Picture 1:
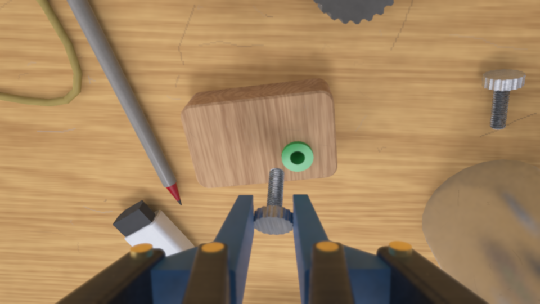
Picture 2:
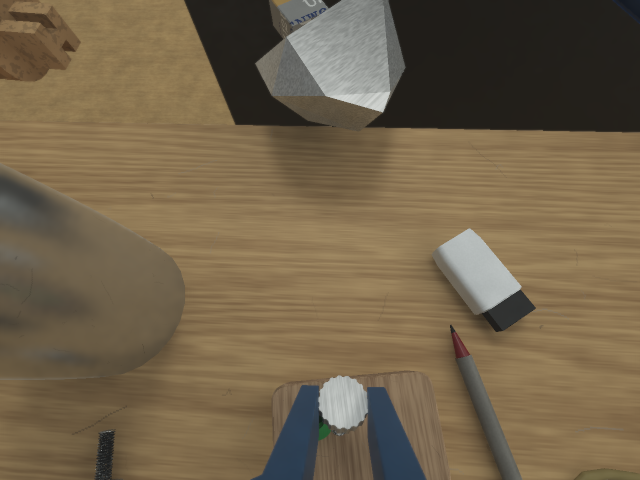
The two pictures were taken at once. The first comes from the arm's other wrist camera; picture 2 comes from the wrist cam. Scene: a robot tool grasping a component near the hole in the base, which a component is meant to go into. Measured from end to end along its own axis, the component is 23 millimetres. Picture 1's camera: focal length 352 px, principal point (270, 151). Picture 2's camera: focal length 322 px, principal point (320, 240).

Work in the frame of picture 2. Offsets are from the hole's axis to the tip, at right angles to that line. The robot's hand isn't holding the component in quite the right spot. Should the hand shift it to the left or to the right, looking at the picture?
It should shift it to the left.
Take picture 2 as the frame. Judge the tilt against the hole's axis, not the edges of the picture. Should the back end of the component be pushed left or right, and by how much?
Left, 3°
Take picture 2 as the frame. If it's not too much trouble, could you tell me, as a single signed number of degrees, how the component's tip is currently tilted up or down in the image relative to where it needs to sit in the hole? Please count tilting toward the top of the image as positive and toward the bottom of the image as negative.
-25°
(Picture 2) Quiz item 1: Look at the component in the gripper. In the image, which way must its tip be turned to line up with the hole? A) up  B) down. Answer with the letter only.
A
